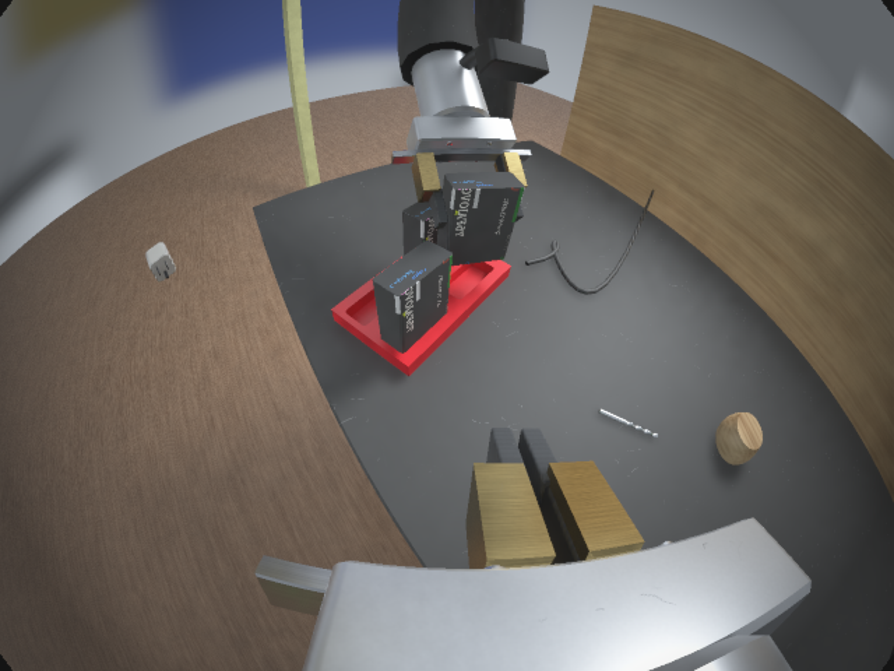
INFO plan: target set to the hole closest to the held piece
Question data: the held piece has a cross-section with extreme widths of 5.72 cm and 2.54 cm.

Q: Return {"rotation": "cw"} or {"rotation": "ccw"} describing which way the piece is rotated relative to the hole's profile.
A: {"rotation": "cw"}
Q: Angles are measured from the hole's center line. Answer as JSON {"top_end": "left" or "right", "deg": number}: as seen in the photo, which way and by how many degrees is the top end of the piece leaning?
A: {"top_end": "right", "deg": 3}
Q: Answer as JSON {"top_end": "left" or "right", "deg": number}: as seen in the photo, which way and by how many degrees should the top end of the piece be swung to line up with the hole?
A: {"top_end": "left", "deg": 3}
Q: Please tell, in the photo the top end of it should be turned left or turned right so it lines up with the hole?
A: left
